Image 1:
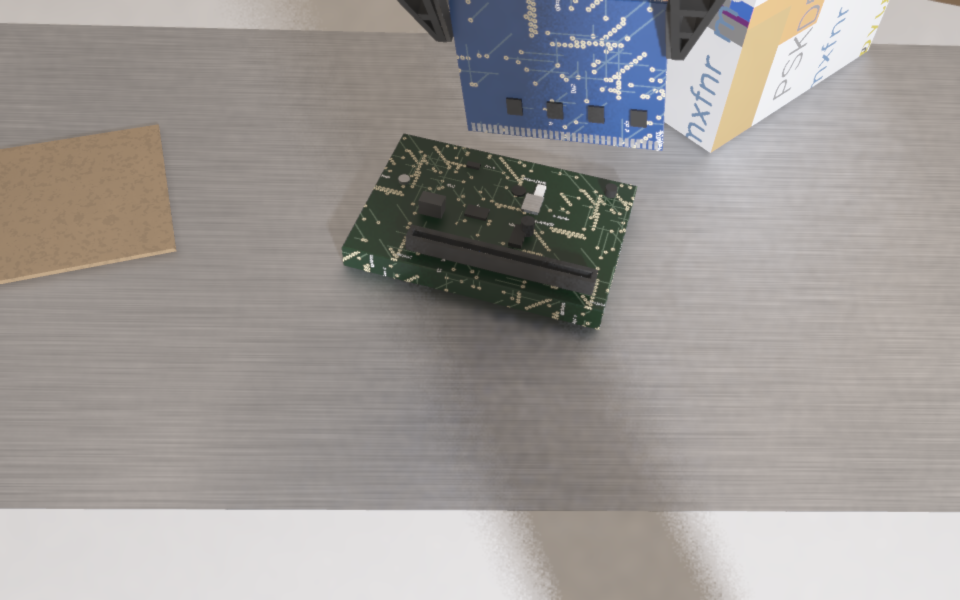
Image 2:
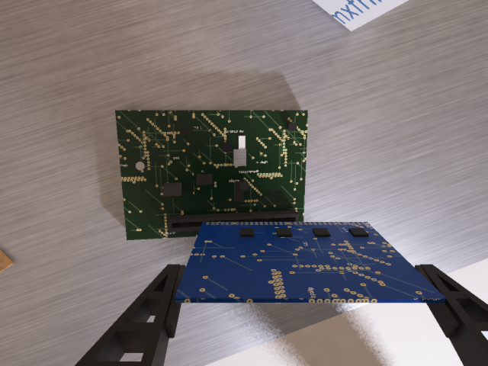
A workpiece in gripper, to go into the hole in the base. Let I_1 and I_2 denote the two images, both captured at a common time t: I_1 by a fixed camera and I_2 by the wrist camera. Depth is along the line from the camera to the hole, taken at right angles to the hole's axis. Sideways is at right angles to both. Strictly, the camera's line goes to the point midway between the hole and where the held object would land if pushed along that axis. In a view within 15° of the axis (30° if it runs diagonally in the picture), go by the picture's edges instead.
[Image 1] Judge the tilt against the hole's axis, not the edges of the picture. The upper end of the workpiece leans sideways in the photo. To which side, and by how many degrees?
Left, 9°

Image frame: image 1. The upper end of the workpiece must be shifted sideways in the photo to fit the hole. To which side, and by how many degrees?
Right, 9°

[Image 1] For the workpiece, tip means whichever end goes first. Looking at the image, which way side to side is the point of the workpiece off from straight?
Right

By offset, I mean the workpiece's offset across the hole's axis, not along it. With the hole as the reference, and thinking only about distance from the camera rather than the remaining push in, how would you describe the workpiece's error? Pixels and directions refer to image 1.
Further from the camera than the target

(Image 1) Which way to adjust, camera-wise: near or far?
Near.

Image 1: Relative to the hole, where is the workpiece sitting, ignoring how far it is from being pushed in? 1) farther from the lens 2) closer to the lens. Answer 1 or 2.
1

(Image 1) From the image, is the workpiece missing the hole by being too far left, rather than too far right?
No

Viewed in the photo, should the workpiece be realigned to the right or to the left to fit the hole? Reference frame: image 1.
Left

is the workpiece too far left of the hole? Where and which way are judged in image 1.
no
